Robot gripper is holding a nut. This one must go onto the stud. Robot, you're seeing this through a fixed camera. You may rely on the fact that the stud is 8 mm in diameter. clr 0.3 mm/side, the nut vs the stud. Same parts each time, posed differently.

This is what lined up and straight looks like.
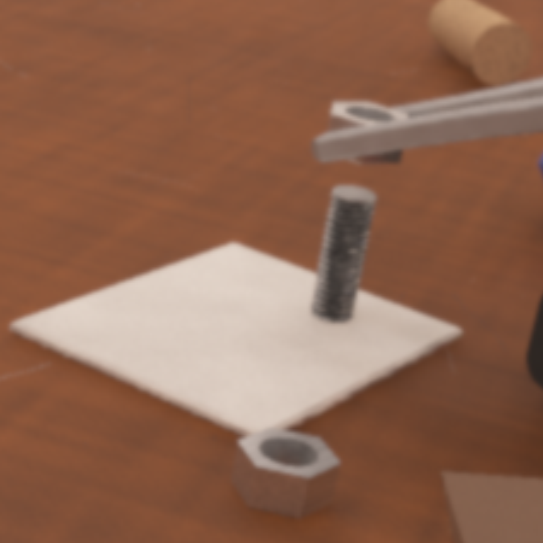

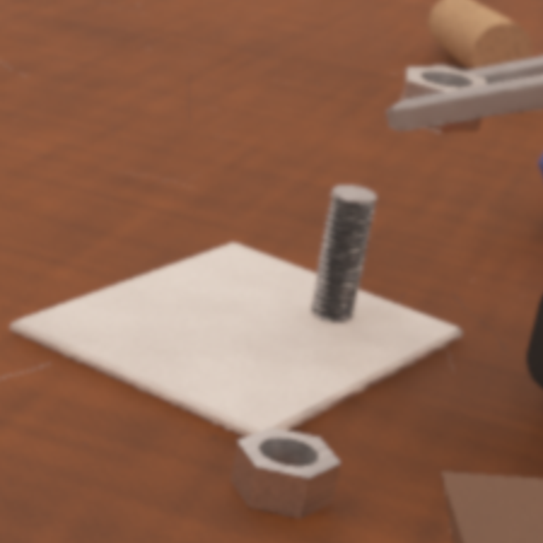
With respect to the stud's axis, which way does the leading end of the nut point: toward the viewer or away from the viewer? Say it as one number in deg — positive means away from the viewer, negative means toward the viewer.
2.5
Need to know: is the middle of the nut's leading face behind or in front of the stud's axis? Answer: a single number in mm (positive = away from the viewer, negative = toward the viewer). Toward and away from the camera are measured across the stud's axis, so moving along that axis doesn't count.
-5
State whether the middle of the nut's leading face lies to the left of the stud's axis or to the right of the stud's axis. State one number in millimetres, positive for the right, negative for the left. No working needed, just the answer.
11
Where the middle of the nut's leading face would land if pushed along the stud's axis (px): (418, 212)
